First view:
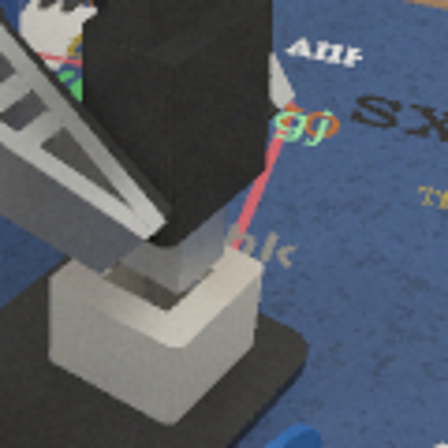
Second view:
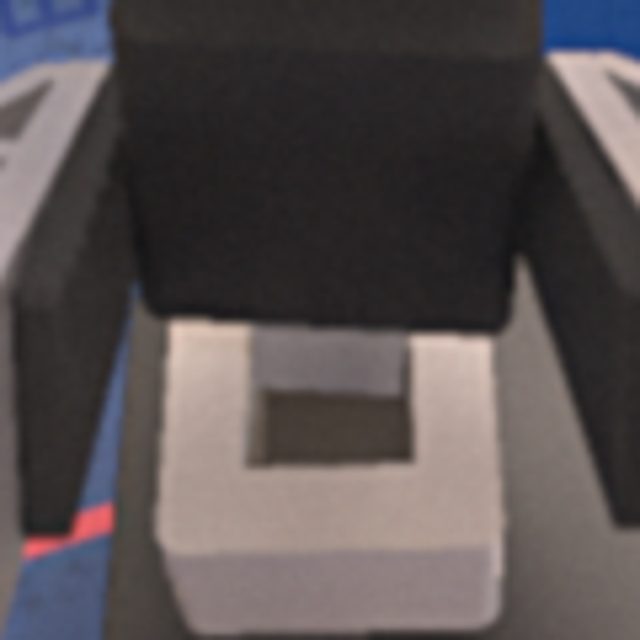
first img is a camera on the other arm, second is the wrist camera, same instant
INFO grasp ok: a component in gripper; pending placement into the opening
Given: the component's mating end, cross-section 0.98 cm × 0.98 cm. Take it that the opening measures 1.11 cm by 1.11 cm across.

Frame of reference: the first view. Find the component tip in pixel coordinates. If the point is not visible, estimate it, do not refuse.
(172, 261)

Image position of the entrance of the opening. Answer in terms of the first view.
(158, 273)

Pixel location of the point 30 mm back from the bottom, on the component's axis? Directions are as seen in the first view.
(178, 75)

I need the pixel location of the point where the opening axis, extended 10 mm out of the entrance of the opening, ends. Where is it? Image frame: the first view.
(161, 215)

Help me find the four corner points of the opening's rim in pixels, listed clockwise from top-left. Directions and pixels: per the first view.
(101, 277), (148, 237), (213, 269), (168, 311)

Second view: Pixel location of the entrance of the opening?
(329, 385)

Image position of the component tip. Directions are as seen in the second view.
(331, 326)

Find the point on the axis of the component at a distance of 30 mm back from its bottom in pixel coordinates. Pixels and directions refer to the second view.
(331, 52)

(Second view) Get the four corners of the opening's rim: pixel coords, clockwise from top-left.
(250, 313), (407, 309), (413, 463), (244, 467)

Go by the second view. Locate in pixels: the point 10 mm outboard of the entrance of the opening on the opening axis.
(320, 312)

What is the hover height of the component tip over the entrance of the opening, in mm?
3.6 mm

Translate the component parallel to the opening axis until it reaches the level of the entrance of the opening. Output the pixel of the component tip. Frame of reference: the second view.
(334, 352)

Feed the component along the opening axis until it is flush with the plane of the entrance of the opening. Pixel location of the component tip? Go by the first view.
(171, 281)

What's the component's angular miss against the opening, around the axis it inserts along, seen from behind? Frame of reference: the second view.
4 degrees clockwise

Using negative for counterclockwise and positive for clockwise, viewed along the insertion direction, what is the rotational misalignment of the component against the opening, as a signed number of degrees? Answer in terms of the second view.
+4°

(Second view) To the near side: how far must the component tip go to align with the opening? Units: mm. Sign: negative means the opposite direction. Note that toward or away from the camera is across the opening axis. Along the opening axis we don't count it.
2.4

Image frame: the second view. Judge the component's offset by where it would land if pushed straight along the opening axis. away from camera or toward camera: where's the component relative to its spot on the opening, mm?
away from camera, 2.4 mm

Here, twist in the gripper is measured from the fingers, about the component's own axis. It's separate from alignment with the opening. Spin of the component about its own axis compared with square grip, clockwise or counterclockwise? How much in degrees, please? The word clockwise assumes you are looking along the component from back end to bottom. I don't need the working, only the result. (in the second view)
clockwise, 4°

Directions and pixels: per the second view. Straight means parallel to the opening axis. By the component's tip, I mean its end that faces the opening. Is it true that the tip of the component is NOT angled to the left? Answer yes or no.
no

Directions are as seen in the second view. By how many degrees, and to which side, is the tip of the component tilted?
3° to the left

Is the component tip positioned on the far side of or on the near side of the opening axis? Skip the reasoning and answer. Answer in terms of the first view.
near side
